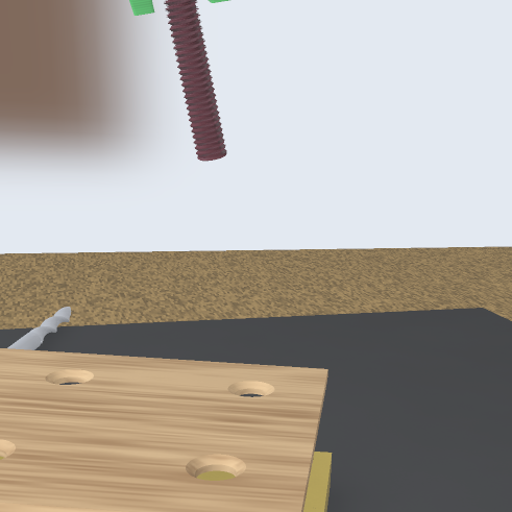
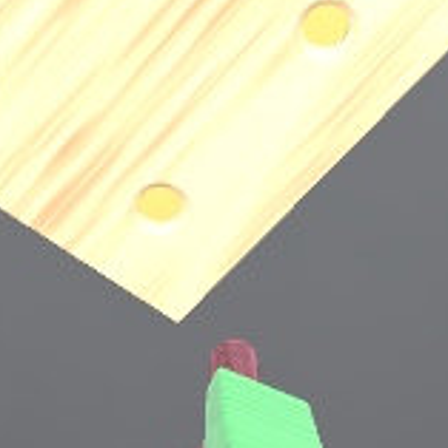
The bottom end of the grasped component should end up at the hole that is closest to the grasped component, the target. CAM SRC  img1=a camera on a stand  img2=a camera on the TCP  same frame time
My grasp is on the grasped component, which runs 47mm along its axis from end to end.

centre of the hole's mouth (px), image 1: (251, 388)
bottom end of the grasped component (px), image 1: (212, 156)
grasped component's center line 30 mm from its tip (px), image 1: (185, 28)
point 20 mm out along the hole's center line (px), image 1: (252, 319)
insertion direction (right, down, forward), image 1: [-0.05, 0.93, 0.36]
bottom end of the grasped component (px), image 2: (234, 360)
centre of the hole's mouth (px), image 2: (159, 209)
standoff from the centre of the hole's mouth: 61.0 mm
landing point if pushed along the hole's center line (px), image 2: (212, 184)
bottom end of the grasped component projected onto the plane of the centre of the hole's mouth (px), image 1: (213, 380)
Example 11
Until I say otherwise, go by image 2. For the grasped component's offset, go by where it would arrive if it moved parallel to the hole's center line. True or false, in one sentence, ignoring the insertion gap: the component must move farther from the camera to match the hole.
True, it must move farther from the camera.
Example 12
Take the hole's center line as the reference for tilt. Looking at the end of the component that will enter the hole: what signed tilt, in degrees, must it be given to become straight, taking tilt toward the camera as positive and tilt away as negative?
16°
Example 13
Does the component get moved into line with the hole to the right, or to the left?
left
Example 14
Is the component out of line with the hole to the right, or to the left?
right
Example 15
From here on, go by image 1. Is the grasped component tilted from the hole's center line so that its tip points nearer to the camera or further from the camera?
further
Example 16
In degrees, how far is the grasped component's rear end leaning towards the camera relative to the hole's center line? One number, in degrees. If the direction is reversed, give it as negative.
11
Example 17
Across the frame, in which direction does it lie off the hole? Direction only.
left
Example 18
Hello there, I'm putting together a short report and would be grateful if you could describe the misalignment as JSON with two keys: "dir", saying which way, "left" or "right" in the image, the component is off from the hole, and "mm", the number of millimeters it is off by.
{"dir": "left", "mm": 10.5}
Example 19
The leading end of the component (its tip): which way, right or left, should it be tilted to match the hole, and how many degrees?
Left, 11°
